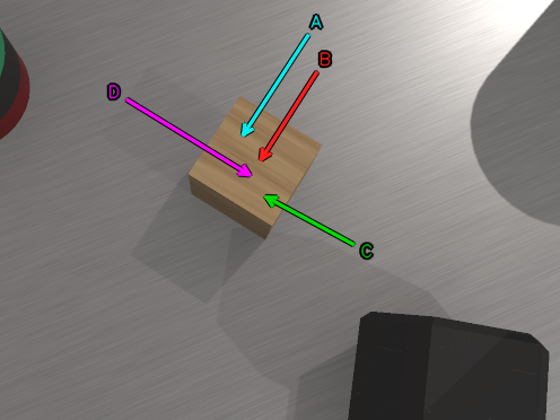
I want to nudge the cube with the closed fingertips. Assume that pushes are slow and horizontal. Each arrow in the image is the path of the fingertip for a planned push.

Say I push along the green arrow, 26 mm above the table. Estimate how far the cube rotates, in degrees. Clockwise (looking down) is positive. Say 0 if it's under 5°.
16

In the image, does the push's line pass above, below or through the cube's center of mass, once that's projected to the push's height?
Below it

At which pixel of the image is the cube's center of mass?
(253, 170)

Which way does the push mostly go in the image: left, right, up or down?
left
